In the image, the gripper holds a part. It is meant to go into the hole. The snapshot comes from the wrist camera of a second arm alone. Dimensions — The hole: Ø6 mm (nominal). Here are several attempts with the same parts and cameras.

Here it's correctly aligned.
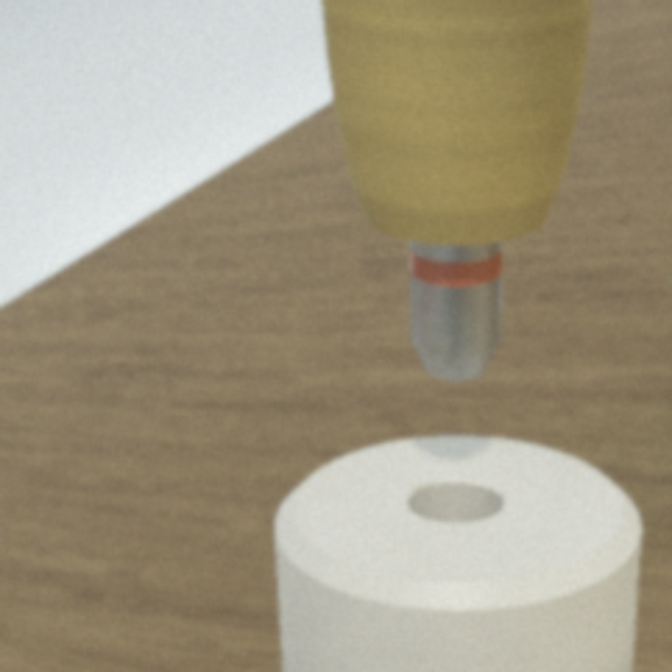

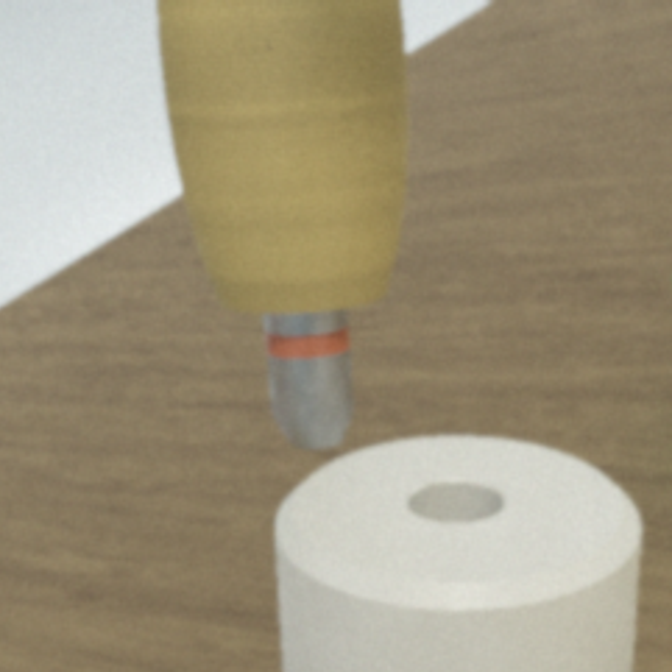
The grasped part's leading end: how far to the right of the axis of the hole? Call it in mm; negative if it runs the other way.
-9

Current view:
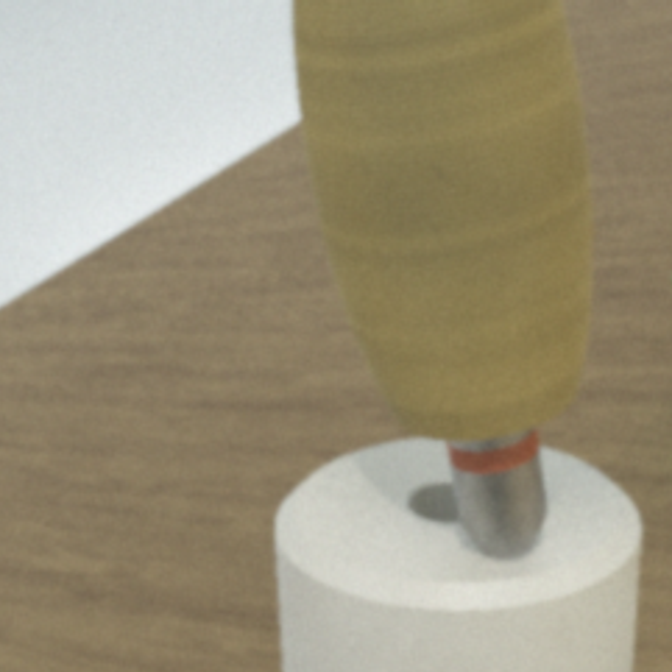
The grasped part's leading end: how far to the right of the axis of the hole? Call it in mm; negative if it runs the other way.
3

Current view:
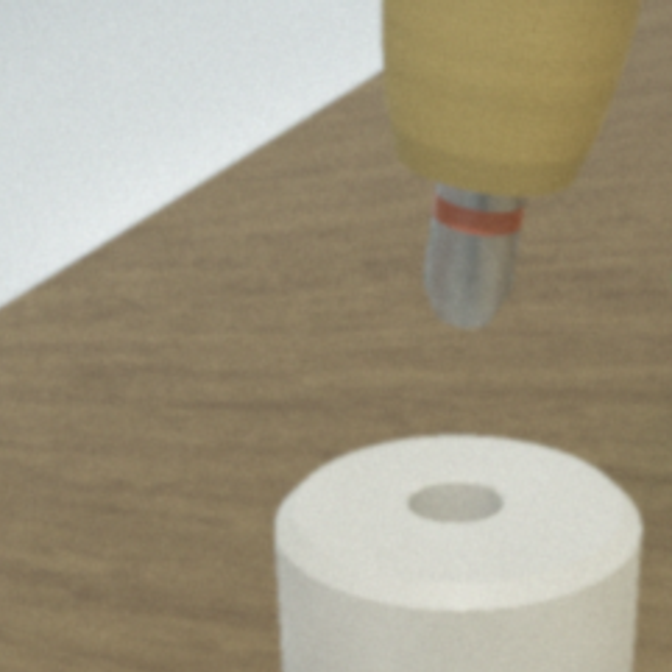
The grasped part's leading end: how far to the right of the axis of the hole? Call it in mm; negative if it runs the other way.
0

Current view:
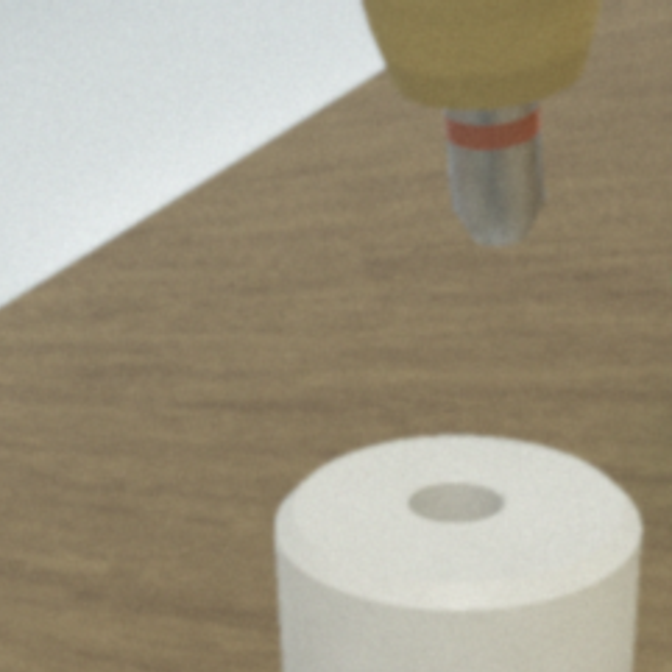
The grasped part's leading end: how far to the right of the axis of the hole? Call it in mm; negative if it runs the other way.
3

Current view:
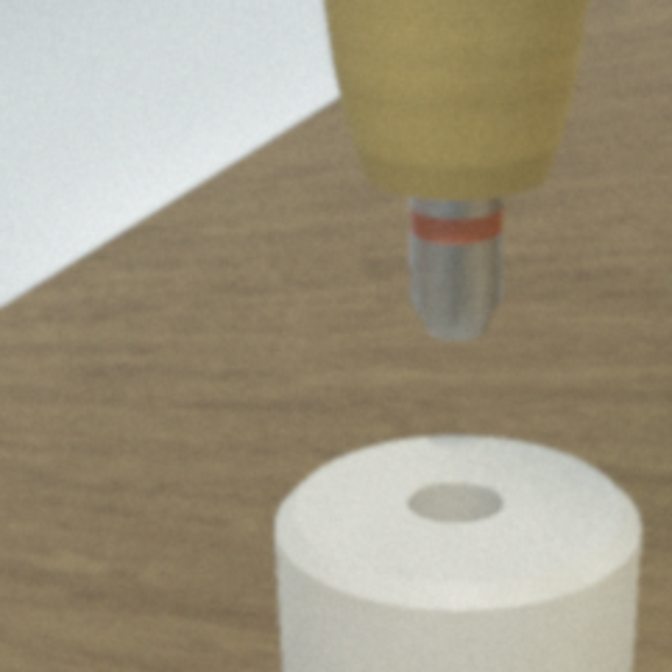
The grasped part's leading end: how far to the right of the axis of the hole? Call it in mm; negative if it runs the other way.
0

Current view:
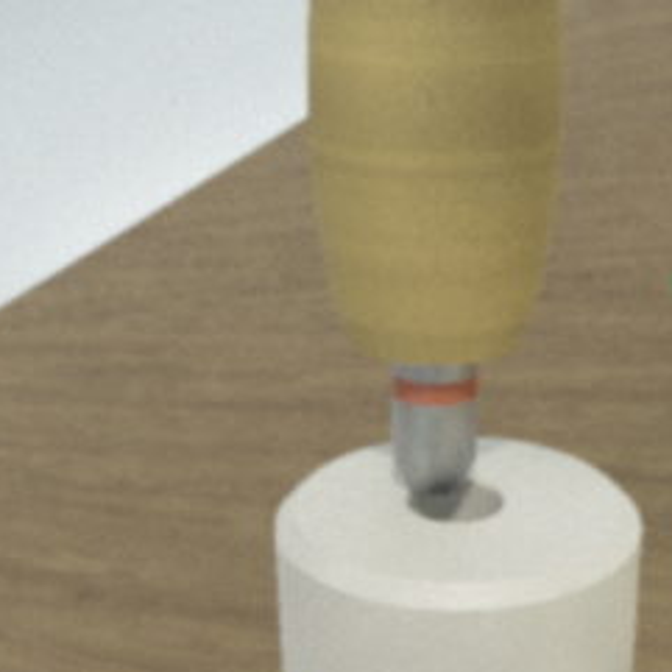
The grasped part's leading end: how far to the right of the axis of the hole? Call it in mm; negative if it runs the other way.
-1

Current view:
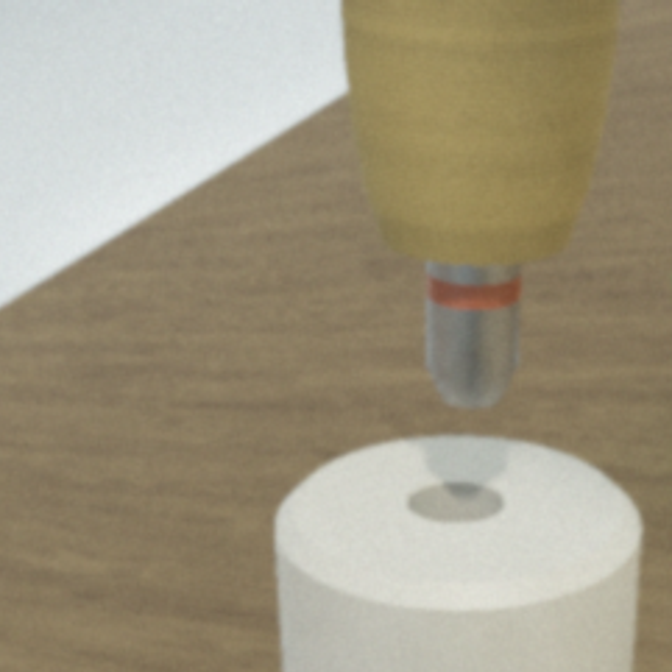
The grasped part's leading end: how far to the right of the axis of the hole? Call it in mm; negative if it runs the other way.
1
